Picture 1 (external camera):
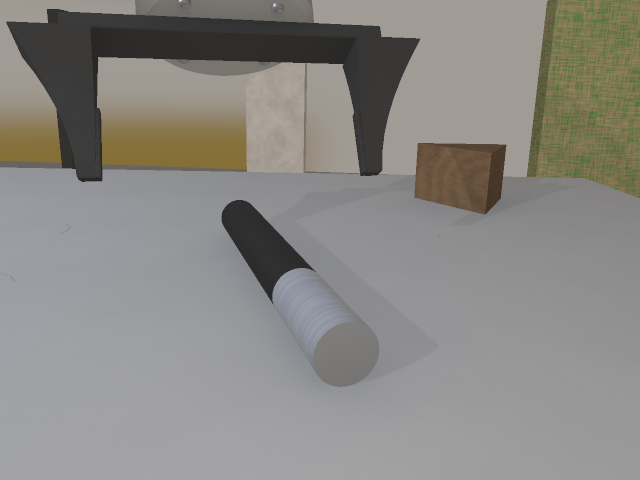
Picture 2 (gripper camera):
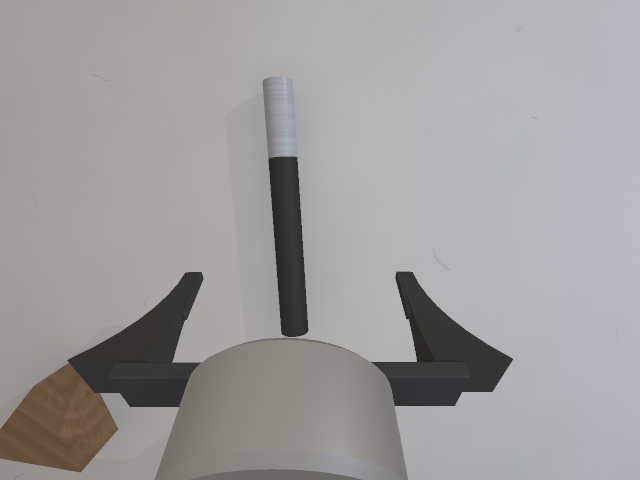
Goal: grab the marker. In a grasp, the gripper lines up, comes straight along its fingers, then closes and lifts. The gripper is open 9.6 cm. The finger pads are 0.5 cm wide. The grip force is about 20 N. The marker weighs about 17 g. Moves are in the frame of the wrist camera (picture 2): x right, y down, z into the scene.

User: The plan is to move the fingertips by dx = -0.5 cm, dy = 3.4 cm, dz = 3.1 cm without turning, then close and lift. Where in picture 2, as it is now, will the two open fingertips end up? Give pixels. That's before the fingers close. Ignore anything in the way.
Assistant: (213, 325) and (375, 325)

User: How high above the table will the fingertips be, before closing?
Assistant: 0.7 cm

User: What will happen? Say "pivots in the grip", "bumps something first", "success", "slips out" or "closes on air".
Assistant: success
